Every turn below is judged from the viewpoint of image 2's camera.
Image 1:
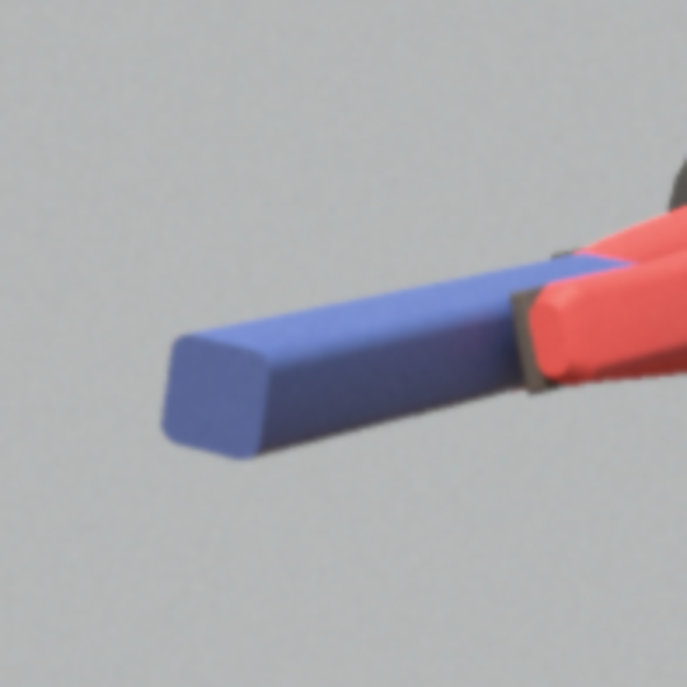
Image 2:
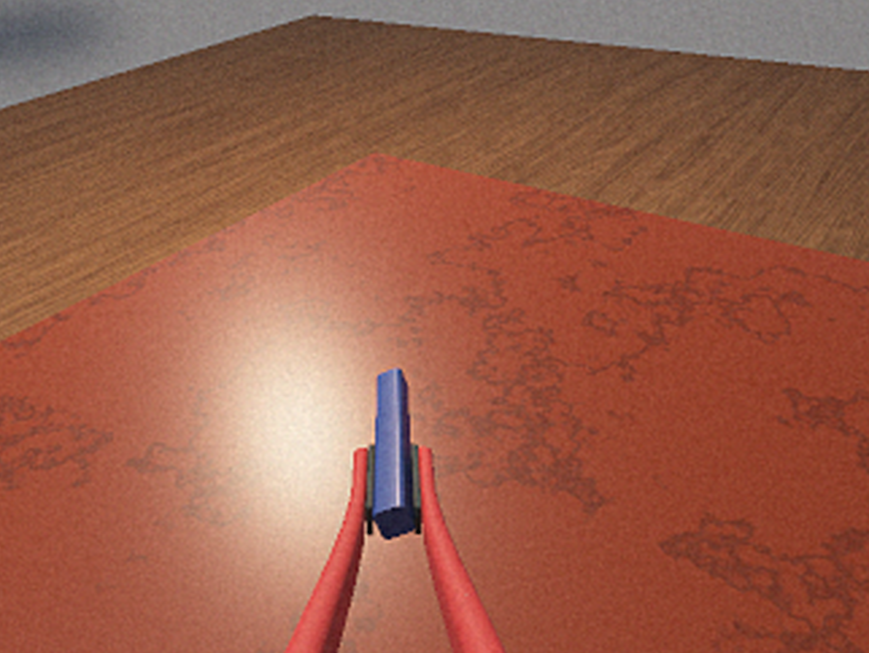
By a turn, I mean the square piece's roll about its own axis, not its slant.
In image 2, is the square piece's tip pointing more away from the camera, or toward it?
Away
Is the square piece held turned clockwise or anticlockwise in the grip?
Anticlockwise
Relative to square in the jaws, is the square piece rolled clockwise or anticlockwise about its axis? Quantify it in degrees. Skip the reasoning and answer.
Anticlockwise, 21.8 deg
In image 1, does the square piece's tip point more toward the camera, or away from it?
Toward
